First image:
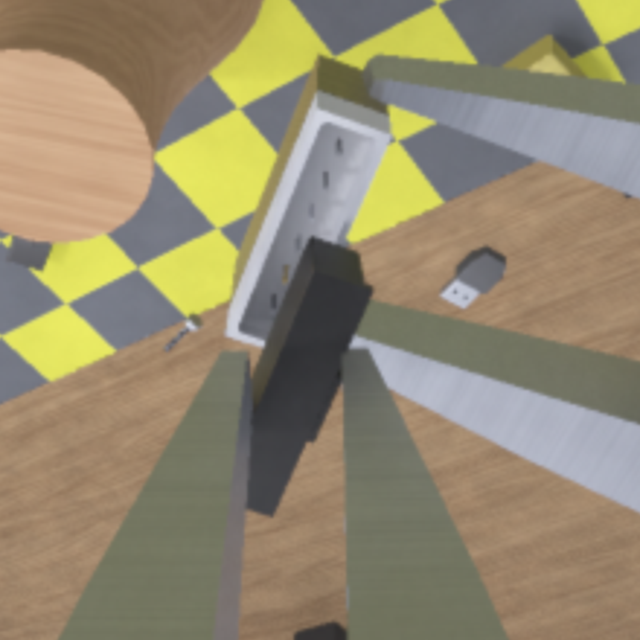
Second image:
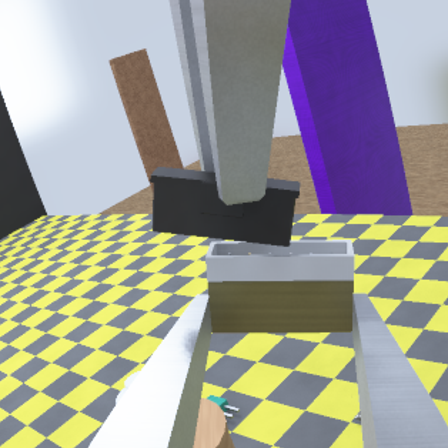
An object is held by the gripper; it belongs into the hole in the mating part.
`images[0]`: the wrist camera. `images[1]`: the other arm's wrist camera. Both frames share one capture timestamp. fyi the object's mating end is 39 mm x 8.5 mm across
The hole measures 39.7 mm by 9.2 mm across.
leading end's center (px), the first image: (290, 350)
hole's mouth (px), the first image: (304, 240)
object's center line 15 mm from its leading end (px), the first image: (292, 396)
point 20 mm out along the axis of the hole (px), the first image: (302, 307)
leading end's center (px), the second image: (221, 233)
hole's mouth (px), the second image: (280, 248)
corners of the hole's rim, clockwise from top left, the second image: (214, 243), (347, 241), (349, 253), (210, 255)
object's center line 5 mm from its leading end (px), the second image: (223, 217)
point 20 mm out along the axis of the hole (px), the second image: (278, 182)
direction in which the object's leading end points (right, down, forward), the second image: [-0.11, 0.89, 0.44]
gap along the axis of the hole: 6.2 mm
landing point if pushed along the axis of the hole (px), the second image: (223, 254)
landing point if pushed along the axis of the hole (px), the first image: (291, 329)
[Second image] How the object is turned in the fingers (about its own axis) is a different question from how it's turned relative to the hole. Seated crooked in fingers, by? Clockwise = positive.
+23°
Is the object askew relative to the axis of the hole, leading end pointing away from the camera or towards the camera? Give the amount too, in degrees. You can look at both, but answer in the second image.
away, 1°
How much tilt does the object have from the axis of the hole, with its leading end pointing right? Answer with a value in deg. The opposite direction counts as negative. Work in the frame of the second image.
-8
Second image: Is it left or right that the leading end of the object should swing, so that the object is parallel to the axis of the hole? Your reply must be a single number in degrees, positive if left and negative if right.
-8
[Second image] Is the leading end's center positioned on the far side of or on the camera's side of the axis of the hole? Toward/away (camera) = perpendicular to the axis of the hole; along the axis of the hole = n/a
camera's side
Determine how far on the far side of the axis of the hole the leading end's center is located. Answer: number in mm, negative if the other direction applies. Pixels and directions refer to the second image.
-2.1
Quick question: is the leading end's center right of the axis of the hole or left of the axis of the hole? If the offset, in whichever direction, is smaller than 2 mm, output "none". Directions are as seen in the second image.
left
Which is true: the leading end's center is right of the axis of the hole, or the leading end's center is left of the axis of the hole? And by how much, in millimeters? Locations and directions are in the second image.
left, 16.5 mm
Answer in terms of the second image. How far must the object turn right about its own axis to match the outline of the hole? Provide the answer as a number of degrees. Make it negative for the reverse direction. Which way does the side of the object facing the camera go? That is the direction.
+1
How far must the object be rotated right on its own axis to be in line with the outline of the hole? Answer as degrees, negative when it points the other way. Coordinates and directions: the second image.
+1
